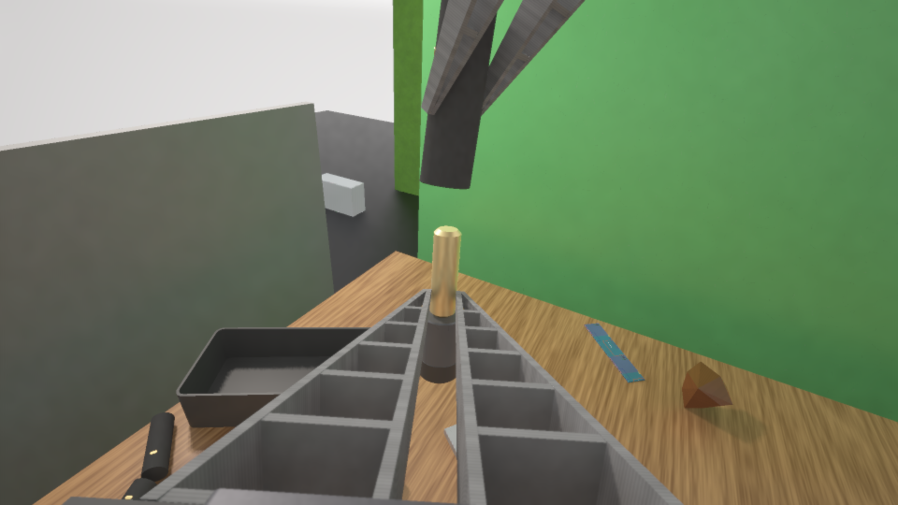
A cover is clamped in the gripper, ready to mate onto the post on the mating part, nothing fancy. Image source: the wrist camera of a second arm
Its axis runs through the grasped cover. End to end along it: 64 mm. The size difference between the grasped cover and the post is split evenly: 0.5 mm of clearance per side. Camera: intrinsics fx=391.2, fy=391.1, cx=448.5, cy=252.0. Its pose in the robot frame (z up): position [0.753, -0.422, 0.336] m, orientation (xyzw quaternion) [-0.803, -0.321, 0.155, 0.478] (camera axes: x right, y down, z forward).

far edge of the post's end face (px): (448, 226)

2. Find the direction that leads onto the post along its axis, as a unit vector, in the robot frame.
[0.10, -0.12, -0.99]
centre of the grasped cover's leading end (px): (444, 184)
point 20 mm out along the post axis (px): (451, 181)
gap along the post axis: 18.8 mm
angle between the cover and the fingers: 30.2°

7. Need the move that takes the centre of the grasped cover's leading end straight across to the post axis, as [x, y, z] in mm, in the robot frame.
[1.0, 2.6, -0.2]

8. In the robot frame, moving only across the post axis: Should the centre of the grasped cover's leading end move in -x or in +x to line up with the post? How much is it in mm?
+x, 1.0 mm
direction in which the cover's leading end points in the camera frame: [-0.14, 0.95, 0.28]
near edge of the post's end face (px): (447, 231)

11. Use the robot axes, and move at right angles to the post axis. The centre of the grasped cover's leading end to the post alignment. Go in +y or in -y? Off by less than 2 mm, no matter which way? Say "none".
+y

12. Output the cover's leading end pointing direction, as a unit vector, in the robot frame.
[0.09, -0.23, -0.97]
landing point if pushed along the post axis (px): (441, 229)

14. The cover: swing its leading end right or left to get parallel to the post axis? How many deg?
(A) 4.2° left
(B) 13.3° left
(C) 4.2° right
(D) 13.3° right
C

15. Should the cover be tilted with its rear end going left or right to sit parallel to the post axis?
left
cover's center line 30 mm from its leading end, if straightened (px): (449, 104)

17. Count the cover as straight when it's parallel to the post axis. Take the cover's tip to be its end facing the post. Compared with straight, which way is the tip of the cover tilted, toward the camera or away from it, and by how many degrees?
Toward the camera, 4.4°

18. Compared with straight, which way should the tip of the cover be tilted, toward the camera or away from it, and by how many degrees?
Away from the camera, 4.4°

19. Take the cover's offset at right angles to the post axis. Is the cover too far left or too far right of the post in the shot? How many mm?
Left, 2.5 mm

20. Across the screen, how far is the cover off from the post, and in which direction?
2.5 mm to the left
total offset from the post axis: 2.8 mm
